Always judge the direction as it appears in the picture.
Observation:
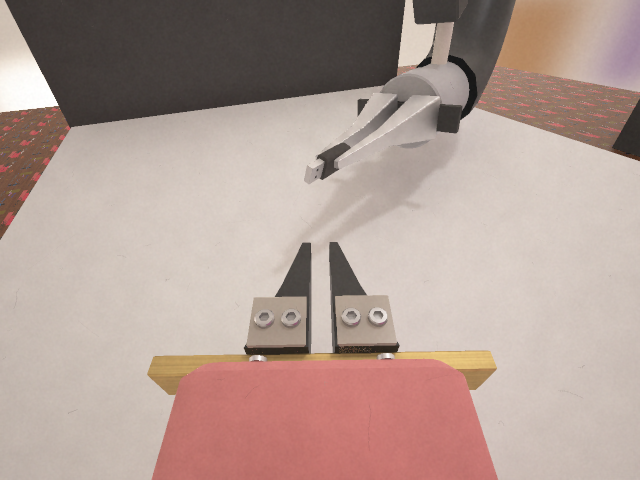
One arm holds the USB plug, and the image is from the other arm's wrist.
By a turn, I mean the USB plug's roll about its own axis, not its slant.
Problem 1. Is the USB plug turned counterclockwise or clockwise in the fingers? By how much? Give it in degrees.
Clockwise, 22 degrees
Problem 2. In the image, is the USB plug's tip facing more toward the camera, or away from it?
Toward
